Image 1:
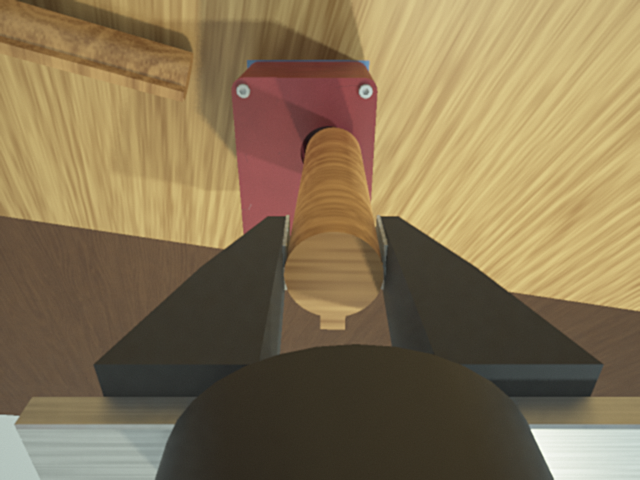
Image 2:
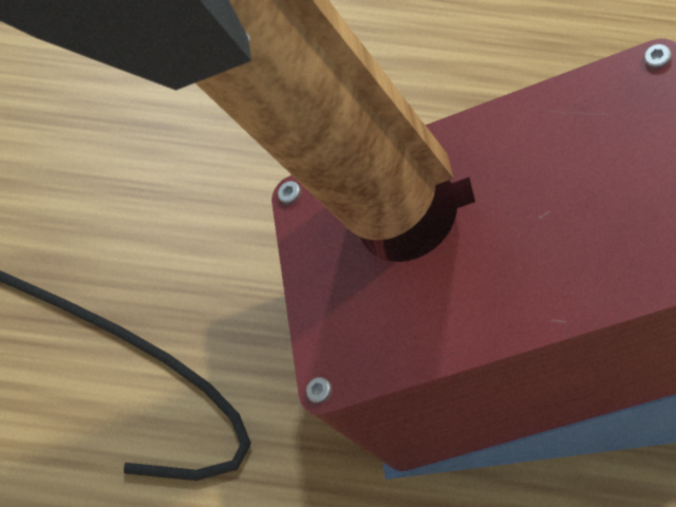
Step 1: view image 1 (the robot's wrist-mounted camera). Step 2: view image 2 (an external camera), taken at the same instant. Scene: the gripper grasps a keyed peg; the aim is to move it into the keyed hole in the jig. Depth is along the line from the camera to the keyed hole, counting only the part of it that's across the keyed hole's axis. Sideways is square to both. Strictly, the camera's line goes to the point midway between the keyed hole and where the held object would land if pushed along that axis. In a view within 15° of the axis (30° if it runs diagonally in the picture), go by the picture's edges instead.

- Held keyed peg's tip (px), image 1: [333, 154]
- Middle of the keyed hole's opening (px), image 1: [327, 153]
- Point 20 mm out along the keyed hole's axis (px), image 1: [327, 167]
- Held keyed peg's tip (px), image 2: [385, 190]
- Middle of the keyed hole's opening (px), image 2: [406, 212]
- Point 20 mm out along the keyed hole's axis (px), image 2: [374, 174]
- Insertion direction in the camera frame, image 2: [0.40, 0.40, 0.82]
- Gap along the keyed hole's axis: 8.1 mm
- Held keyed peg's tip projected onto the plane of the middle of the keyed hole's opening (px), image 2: [398, 205]
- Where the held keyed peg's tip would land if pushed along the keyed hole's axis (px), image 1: [332, 149]

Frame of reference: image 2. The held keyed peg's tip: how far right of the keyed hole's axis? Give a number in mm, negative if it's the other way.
-0.5

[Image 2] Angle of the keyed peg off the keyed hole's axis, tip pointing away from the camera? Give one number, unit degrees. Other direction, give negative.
0

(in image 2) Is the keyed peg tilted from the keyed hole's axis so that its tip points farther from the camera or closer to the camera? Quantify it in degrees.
0°

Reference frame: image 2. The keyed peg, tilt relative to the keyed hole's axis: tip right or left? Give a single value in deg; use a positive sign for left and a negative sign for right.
-2

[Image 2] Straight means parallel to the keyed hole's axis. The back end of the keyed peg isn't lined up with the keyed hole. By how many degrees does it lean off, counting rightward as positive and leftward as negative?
-2°

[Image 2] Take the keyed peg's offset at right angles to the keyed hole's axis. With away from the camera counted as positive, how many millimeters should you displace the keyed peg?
-3.1 mm

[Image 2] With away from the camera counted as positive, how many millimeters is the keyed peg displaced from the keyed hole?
3.1 mm

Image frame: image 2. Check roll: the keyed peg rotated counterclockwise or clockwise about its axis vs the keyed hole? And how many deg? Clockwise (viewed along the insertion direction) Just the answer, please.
0°

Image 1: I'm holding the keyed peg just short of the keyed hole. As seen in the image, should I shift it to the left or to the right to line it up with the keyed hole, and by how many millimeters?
To the left, 2.7 mm

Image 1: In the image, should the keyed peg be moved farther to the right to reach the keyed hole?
No

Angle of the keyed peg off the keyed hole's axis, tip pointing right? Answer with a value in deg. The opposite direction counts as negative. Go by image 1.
1
